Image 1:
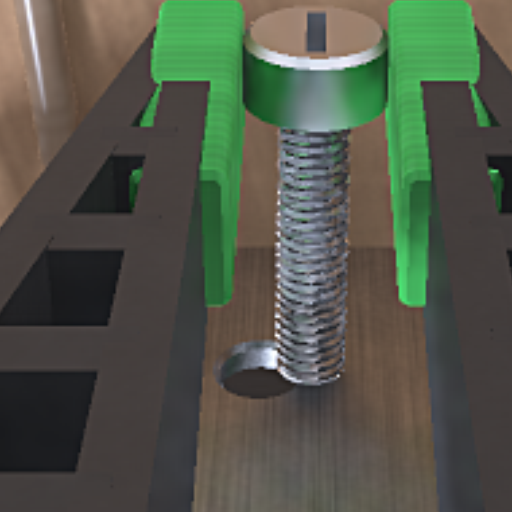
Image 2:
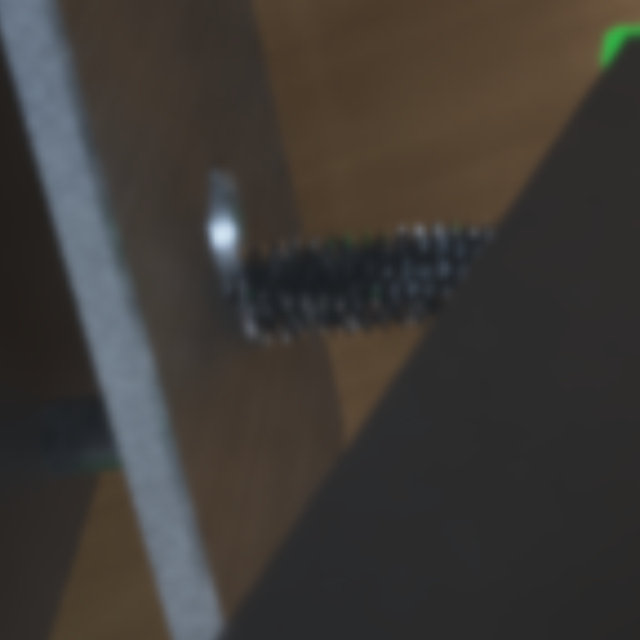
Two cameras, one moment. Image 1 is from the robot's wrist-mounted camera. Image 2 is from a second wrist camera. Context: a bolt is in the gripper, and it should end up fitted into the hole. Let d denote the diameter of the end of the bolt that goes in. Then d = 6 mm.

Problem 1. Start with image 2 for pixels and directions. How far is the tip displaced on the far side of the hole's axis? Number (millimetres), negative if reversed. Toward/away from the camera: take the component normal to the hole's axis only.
2.1
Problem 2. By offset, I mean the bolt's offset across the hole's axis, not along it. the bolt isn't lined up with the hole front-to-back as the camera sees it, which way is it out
back, away from the camera
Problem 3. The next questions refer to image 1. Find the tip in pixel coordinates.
[310, 366]
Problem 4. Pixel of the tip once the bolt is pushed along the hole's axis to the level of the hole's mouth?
[310, 368]
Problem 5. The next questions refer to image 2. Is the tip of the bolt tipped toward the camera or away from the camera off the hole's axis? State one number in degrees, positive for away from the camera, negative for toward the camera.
-2.0
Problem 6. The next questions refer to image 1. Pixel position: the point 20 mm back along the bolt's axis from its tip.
[313, 158]
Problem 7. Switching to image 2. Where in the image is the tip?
[248, 295]
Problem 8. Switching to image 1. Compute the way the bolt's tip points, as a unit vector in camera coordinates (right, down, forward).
[-0.02, 0.91, 0.40]
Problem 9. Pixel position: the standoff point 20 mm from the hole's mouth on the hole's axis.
[256, 164]
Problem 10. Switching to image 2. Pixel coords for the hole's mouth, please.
[228, 231]
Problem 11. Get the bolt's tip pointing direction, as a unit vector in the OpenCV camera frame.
[-0.99, 0.11, -0.04]
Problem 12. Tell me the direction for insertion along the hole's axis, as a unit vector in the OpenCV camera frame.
[-0.99, 0.11, -0.01]
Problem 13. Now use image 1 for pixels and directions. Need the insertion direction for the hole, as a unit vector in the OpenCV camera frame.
[0.00, 0.90, 0.43]
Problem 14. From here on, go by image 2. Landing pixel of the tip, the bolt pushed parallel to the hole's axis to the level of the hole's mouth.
[244, 296]
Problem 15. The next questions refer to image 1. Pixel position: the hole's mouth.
[260, 368]
